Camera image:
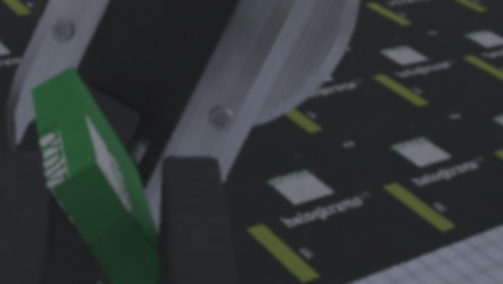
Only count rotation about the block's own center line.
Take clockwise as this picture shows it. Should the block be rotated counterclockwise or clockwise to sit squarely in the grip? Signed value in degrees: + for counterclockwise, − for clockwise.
-29
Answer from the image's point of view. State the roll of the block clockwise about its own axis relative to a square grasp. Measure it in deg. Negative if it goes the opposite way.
-29
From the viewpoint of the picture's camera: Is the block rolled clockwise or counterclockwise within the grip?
Counterclockwise
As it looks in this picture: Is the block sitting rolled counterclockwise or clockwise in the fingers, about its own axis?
Counterclockwise
